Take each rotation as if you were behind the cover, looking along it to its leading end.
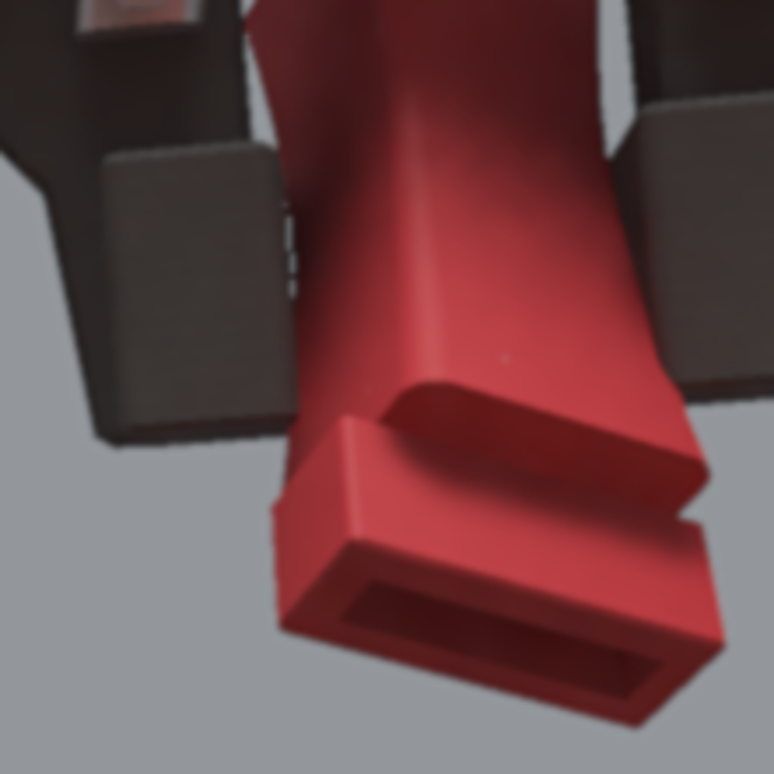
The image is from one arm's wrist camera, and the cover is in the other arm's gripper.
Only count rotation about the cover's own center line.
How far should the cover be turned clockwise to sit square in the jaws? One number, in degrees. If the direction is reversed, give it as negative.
31

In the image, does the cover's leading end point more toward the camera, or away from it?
Toward
